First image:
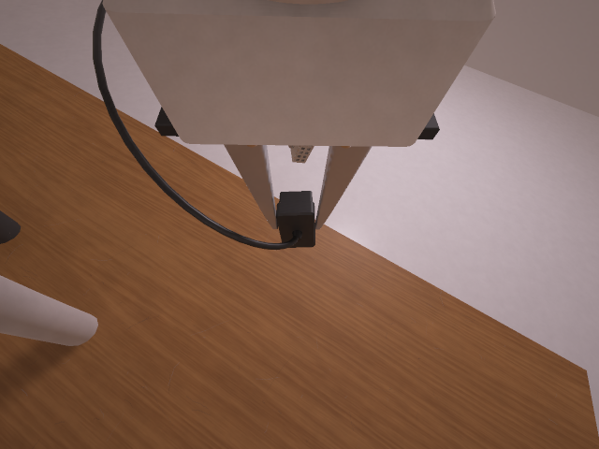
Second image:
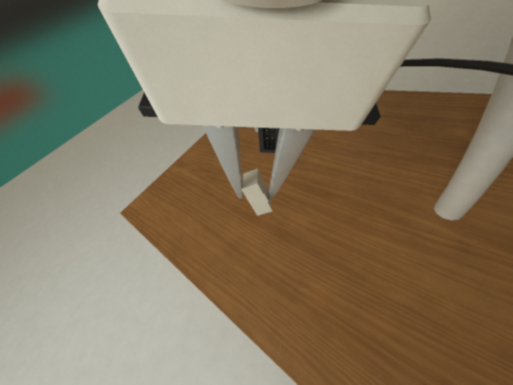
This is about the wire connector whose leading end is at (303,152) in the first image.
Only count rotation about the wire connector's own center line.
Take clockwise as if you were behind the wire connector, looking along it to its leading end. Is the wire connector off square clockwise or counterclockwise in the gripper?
counterclockwise

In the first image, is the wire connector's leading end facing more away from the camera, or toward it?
toward
